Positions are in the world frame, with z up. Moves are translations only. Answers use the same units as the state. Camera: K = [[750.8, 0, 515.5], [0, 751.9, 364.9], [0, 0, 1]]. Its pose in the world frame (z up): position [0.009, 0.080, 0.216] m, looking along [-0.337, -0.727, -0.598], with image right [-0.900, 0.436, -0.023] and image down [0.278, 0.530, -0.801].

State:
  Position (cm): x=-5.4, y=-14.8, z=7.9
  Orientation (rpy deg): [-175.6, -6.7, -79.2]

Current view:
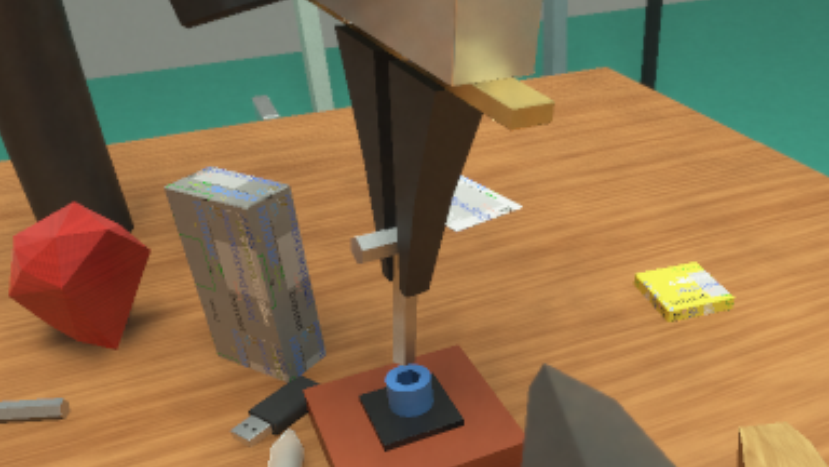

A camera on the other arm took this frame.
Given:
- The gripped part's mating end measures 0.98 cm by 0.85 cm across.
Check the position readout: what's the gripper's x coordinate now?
-5.4
